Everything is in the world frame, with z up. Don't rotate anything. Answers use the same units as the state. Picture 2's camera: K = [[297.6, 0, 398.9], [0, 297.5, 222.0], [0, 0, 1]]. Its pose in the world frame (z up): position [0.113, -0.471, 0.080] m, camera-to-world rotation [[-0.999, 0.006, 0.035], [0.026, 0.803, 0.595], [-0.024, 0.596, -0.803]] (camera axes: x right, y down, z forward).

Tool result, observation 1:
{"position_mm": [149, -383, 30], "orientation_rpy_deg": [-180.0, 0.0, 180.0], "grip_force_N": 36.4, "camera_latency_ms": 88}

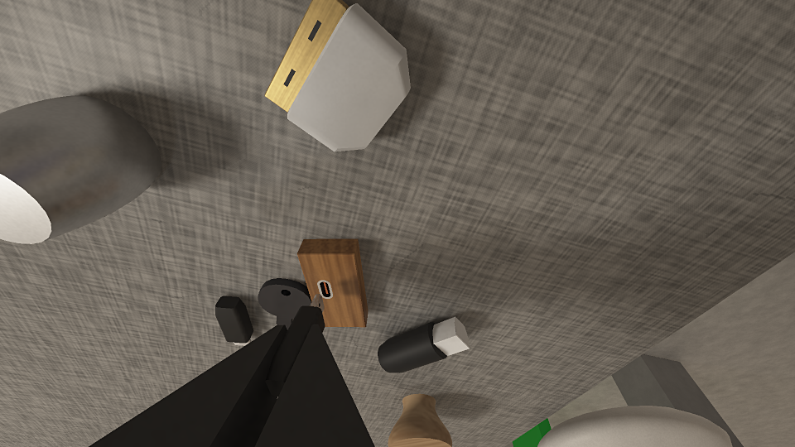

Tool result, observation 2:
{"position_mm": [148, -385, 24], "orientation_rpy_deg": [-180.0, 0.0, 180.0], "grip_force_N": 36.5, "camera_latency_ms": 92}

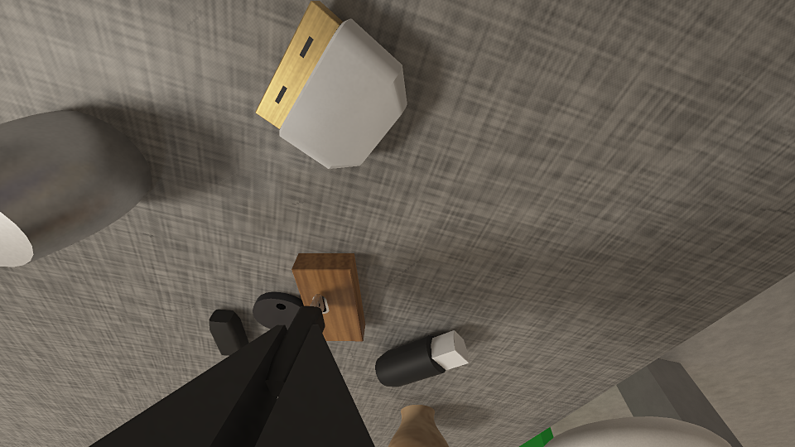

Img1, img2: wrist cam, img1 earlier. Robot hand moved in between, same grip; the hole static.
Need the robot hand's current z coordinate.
24 mm

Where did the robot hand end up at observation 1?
[149, -383, 30]
